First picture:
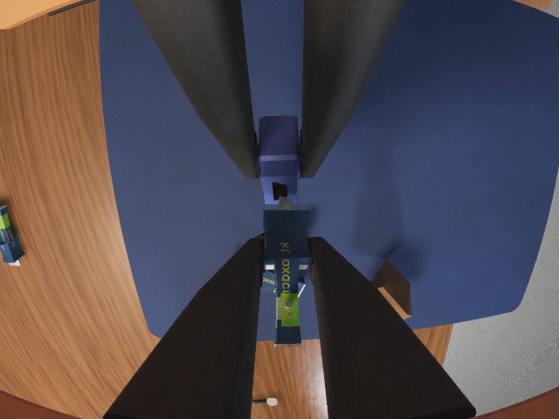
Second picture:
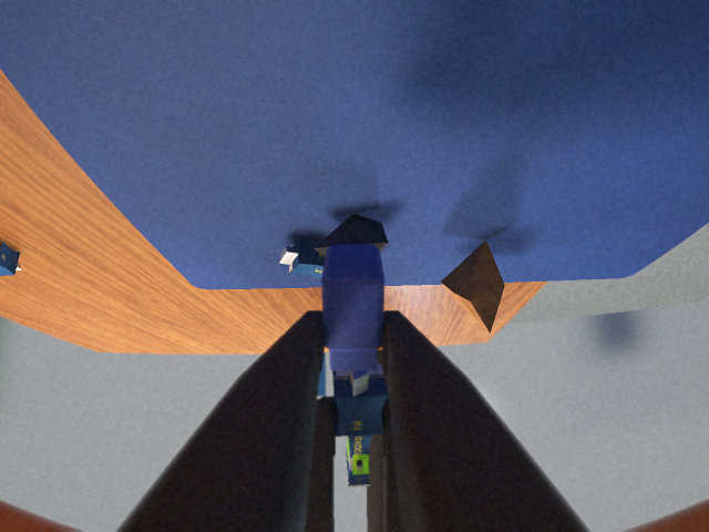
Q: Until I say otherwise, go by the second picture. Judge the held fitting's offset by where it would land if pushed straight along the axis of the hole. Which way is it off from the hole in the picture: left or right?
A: Right
